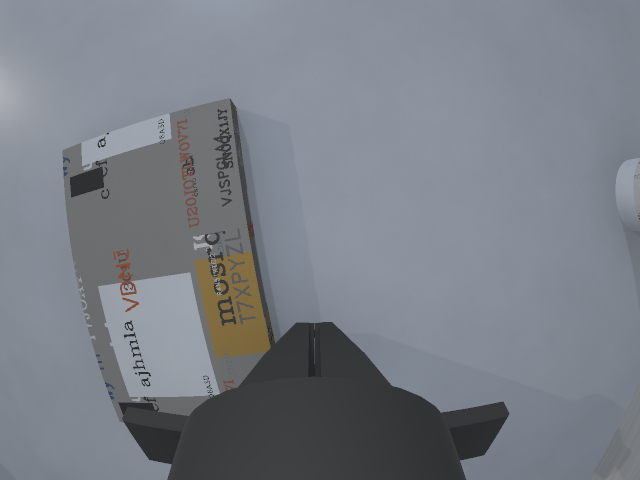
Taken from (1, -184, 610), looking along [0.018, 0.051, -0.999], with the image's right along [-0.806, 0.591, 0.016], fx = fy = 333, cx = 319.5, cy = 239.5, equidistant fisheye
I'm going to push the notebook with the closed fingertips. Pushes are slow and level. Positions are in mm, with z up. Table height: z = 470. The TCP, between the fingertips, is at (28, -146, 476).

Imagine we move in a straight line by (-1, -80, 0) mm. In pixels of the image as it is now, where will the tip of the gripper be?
(204, 177)

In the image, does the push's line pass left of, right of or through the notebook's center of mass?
Right of it

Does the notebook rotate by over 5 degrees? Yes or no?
Yes
